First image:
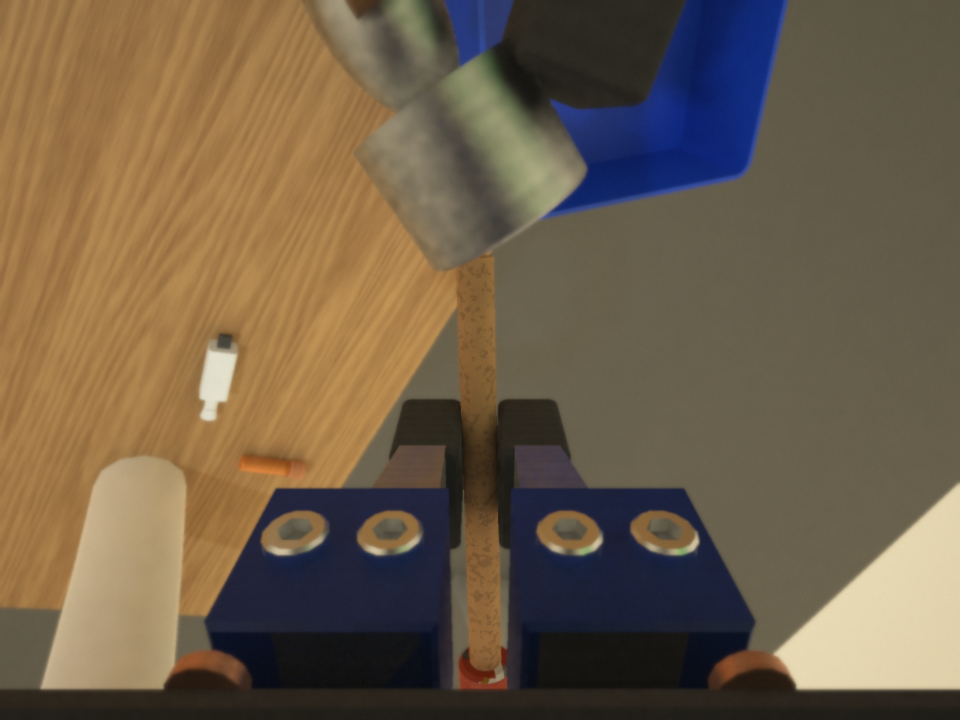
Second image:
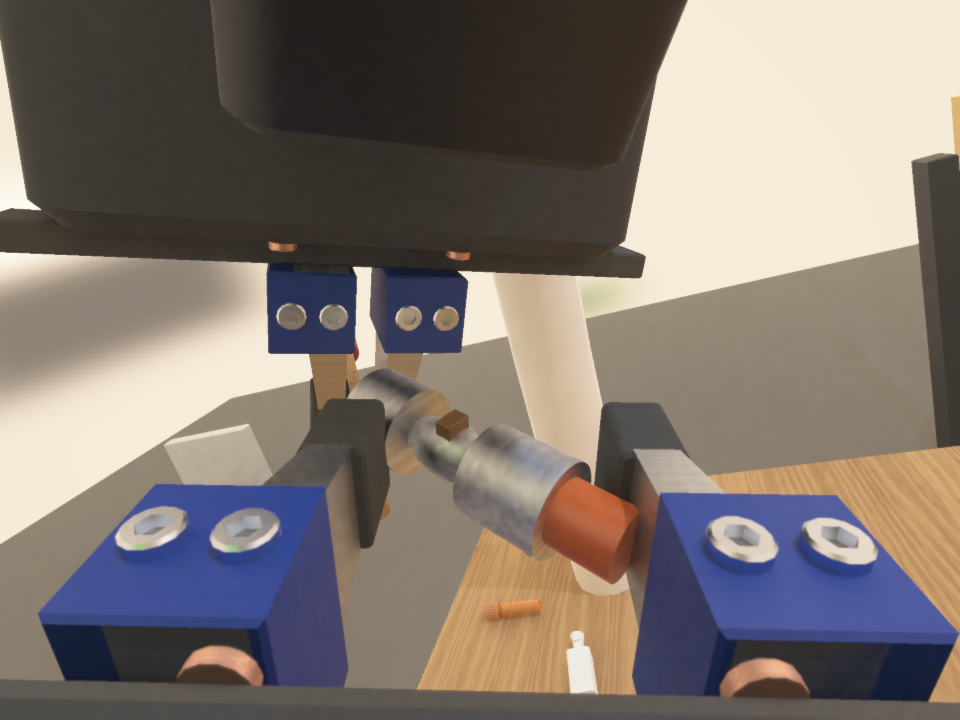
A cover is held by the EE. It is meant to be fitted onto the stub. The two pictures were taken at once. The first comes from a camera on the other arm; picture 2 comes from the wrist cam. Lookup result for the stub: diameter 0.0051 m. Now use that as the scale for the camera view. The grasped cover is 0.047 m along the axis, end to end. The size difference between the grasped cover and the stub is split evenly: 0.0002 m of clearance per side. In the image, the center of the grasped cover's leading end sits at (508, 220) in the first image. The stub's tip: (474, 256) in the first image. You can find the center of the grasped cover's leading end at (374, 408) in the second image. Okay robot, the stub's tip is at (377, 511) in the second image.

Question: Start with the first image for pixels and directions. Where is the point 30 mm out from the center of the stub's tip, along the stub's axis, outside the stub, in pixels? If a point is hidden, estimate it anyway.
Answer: (467, 1)
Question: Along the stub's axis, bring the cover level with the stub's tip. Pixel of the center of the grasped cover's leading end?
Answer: (509, 285)
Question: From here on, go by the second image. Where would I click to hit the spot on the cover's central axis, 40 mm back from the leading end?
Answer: (577, 519)
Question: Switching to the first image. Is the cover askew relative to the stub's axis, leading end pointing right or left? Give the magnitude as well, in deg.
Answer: Right, 32°
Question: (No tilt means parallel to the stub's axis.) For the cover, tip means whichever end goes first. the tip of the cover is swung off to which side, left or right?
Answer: right
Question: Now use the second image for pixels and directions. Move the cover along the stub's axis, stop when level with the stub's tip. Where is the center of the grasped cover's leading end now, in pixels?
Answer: (370, 391)
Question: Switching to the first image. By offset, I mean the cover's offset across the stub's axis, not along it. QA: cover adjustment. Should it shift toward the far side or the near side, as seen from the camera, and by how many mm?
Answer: Far side, 29.3 mm
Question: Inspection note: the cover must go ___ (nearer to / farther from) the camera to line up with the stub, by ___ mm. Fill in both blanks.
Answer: Farther from, 29.3 mm
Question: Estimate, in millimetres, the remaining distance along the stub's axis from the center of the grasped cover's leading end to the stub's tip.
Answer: 5.2 mm
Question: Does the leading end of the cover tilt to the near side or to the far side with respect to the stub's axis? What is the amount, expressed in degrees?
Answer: Far side, 8°
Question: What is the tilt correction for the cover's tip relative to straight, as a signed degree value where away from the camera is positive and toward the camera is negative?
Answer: -8°
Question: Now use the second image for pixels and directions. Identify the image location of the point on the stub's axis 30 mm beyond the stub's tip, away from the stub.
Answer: (406, 645)
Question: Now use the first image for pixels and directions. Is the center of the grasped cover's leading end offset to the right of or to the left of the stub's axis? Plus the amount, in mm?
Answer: Right, 3.5 mm
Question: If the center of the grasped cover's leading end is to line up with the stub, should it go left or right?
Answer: Left
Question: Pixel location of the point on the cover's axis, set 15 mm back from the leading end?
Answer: (398, 43)
